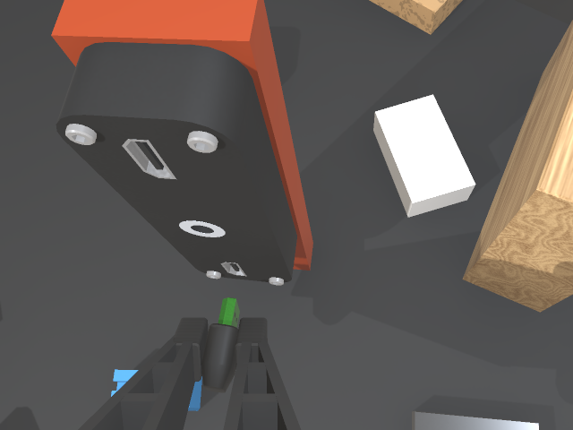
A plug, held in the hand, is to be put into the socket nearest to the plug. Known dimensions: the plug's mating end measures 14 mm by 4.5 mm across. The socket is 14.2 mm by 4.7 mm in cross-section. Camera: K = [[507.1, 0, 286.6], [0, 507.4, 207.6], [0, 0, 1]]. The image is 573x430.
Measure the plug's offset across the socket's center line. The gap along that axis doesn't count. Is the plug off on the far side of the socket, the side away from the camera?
Yes
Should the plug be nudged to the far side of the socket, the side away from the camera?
No
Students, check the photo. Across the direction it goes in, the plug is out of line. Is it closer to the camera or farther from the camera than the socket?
Farther
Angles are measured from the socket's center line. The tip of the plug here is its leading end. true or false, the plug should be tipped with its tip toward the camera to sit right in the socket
true
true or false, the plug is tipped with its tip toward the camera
false
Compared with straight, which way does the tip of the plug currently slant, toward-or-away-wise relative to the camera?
Away from the camera
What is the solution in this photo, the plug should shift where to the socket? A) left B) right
A
